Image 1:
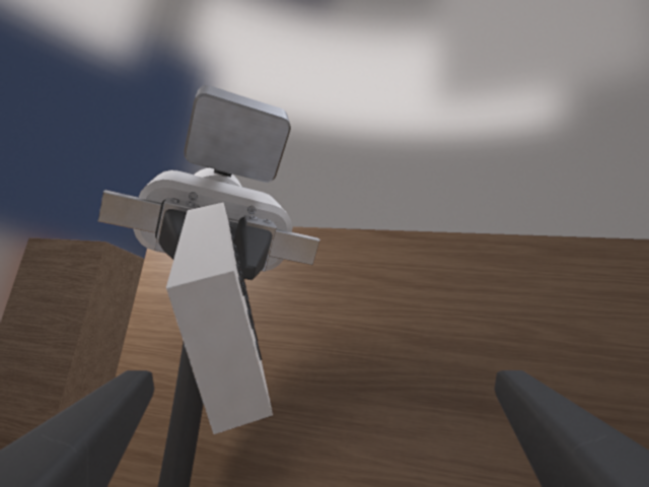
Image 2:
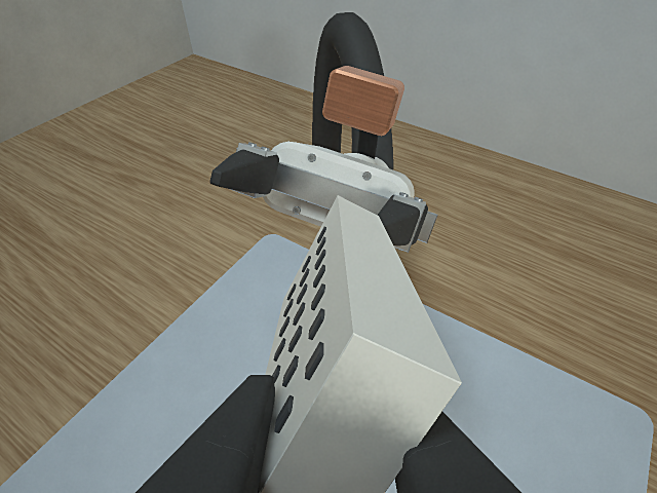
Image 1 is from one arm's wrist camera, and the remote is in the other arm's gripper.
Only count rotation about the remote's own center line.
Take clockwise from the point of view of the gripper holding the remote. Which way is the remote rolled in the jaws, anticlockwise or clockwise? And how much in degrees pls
27 deg clockwise
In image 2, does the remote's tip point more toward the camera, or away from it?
away
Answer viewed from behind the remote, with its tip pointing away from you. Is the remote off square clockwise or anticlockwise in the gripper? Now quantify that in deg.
27 deg clockwise
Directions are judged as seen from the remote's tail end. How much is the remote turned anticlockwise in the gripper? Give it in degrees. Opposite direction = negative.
-27
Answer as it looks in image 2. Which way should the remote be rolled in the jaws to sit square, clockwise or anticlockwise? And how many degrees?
27 deg anticlockwise
